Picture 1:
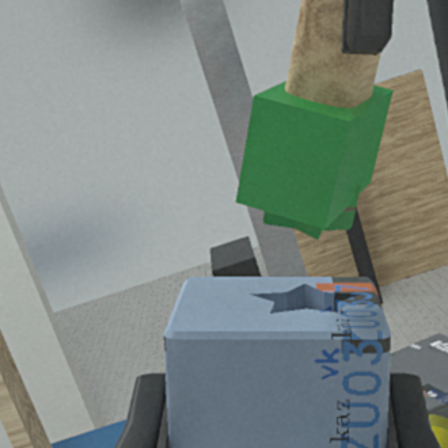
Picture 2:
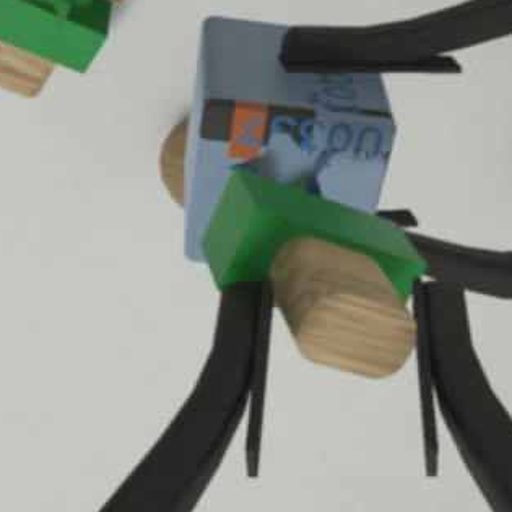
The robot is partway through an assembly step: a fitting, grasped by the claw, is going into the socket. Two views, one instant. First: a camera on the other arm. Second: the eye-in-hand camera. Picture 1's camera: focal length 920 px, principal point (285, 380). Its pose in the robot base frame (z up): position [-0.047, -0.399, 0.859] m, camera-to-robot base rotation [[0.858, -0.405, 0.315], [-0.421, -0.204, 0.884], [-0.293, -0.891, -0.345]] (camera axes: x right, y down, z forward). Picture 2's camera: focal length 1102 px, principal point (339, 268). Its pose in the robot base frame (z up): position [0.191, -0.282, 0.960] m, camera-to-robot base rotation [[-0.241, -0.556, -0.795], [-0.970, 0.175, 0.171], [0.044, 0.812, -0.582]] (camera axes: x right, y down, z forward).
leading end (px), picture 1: (302, 221)
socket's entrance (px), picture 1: (305, 299)
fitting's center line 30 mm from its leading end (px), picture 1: (335, 63)
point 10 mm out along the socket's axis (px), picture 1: (306, 250)
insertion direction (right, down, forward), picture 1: [0.00, 0.93, 0.36]
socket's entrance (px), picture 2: (285, 173)
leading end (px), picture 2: (292, 219)
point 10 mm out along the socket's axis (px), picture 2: (289, 199)
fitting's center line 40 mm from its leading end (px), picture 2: (348, 318)
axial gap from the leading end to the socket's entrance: 15.8 mm
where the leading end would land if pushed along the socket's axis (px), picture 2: (286, 176)
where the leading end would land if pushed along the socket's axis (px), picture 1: (301, 299)

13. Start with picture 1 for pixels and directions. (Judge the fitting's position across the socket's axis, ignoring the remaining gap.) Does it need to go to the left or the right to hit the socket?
right

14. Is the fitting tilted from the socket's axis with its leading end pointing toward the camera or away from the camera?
away

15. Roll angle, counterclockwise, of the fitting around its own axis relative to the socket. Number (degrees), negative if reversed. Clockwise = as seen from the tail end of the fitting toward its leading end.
-17

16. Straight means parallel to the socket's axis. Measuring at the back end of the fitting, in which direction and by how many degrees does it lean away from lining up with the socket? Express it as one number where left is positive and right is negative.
-11°

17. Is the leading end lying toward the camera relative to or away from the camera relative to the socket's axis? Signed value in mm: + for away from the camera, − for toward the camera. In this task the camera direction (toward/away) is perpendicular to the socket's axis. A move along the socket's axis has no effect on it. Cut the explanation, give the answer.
-0.4

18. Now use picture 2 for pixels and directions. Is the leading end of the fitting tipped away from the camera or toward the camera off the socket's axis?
away

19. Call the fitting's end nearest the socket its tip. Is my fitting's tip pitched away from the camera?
Yes.
